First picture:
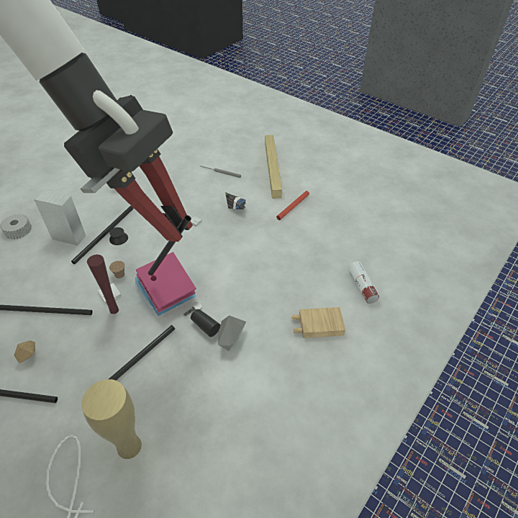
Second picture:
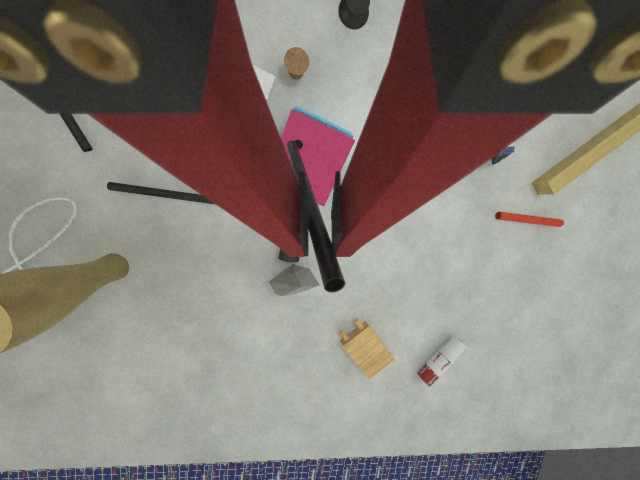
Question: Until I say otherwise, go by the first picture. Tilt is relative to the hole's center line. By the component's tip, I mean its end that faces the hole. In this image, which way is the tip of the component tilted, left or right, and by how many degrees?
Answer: Left, 17 degrees

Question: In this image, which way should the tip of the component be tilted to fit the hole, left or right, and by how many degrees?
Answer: Right, 17 degrees

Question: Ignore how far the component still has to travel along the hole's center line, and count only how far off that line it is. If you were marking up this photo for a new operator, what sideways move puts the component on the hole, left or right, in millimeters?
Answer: Right, 3.9 mm
